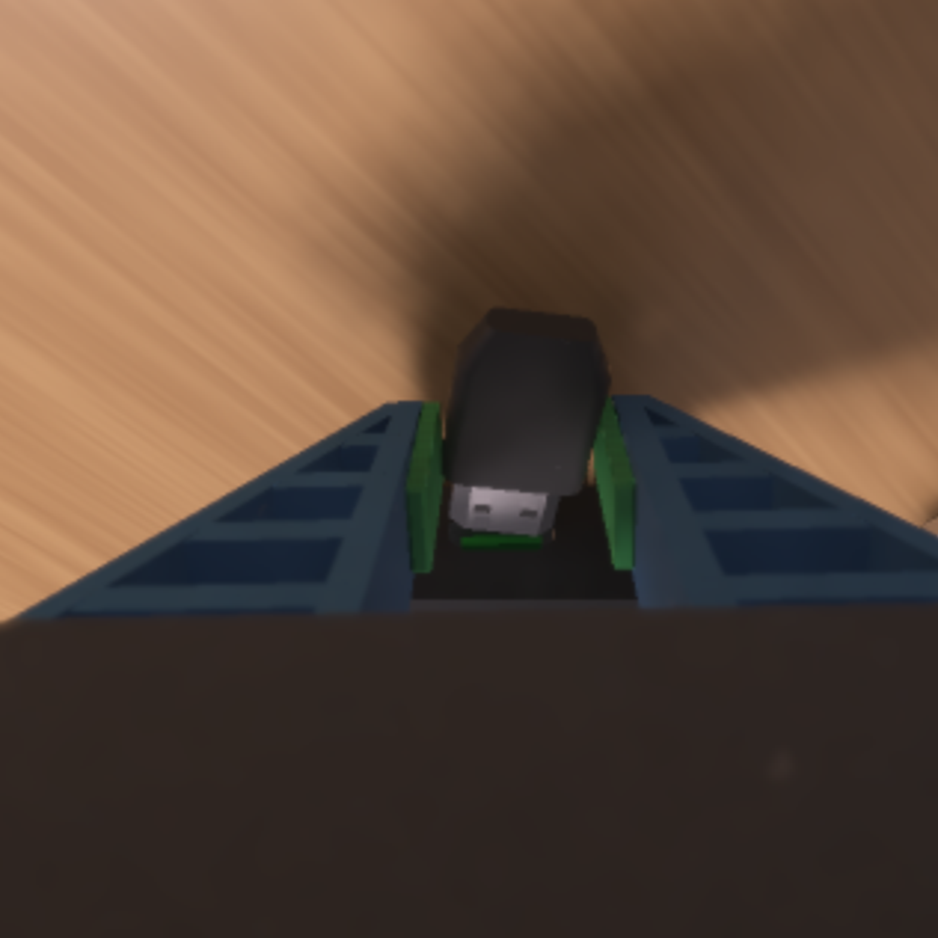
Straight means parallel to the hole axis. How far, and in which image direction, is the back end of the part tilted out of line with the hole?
10.6° to the right
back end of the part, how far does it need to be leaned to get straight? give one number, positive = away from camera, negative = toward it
-2.6°
